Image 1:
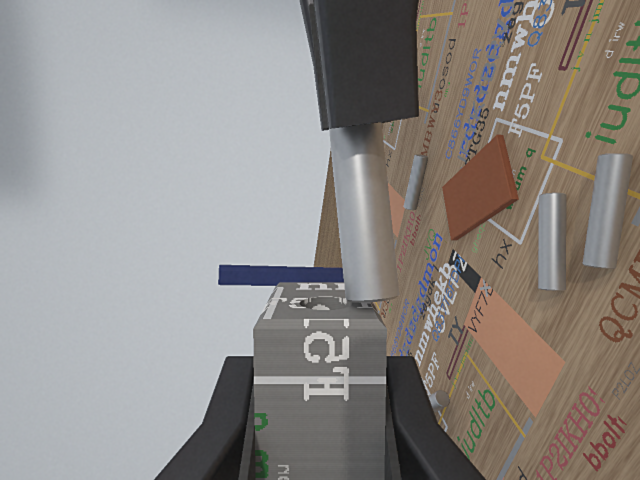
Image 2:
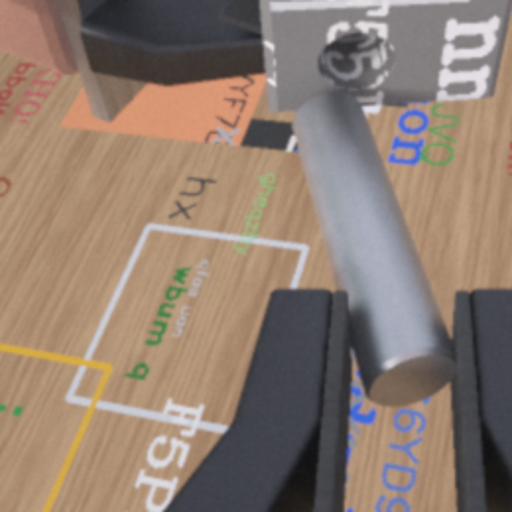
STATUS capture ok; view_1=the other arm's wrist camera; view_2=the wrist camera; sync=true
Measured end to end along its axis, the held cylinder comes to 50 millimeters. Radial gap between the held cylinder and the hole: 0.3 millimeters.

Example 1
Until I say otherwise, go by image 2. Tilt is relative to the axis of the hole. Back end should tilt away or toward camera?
away
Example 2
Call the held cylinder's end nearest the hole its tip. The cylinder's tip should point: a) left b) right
b
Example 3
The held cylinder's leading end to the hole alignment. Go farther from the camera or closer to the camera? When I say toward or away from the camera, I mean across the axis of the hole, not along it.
Closer
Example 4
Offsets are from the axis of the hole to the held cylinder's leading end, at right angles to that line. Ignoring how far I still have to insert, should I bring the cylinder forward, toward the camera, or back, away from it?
I should bring it forward.
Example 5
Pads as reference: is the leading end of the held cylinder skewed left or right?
Left
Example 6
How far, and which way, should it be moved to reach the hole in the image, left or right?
6.1 mm right
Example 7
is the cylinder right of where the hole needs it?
no
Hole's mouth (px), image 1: (325, 302)
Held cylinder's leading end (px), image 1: (372, 298)
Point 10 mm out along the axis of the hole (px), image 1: (325, 262)
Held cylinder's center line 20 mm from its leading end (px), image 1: (364, 214)
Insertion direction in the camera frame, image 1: [0.00, 1.00, 0.10]
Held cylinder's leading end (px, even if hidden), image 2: (328, 117)
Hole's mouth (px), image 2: (357, 61)
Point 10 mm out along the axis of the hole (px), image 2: (364, 105)
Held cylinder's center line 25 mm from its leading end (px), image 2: (363, 228)
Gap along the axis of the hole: 2.3 mm
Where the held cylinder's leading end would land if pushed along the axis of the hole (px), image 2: (326, 108)
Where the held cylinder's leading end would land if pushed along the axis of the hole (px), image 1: (372, 308)
